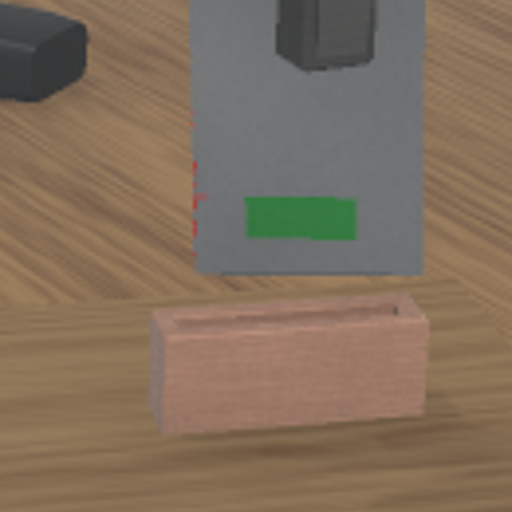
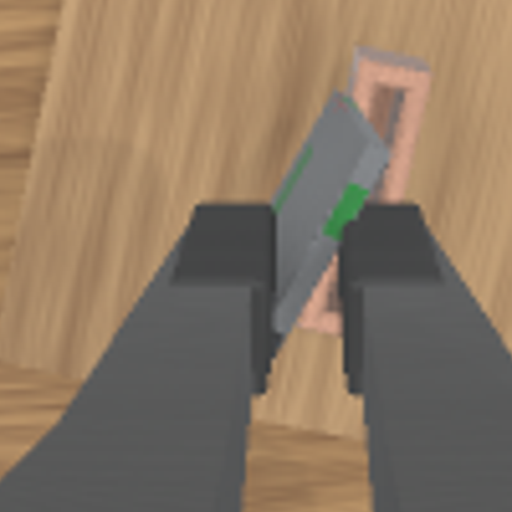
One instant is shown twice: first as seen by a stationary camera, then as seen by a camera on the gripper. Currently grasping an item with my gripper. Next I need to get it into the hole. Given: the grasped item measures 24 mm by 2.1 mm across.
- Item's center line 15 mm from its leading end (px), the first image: (307, 136)
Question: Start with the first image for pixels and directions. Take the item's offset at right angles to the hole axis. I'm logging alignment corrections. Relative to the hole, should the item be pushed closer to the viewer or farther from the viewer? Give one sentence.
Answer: It should be pushed farther from the viewer.
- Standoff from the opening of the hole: 8.7 mm
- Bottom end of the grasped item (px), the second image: (283, 199)
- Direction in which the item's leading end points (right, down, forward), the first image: [0.01, 0.96, 0.28]
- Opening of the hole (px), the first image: (290, 313)
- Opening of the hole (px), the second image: (365, 204)
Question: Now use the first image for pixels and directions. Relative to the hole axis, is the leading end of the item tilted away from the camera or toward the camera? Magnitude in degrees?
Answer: Toward, 3 degrees
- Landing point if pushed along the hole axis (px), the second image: (284, 180)
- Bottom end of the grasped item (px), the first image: (308, 272)
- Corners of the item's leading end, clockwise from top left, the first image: (195, 268), (422, 269), (422, 276), (194, 275)
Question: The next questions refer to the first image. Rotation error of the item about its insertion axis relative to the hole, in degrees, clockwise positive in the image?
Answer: +17
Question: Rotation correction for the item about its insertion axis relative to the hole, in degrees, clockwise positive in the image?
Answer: -17
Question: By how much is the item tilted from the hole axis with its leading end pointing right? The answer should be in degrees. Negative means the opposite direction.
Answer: 3
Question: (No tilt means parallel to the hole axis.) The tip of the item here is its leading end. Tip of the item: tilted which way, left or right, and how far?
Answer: 3° to the right
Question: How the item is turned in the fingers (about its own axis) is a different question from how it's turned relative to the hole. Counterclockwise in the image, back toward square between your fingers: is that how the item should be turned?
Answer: Yes
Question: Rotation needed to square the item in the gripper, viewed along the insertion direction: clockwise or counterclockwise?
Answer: Counterclockwise
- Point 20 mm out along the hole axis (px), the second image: (372, 253)
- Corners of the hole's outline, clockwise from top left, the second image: (377, 85), (406, 91), (352, 318), (324, 312)
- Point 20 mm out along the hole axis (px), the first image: (298, 142)
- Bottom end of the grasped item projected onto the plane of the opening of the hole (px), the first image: (305, 347)
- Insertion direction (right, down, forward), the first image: [-0.04, 0.94, 0.33]
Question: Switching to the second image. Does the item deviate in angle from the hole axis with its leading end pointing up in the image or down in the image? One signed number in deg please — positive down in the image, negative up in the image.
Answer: 1
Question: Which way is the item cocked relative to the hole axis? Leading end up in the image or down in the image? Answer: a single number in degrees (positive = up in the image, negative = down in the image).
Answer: -1
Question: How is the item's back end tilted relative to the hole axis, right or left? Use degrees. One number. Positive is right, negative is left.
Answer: 4
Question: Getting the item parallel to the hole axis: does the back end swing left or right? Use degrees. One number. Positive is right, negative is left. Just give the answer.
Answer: -4
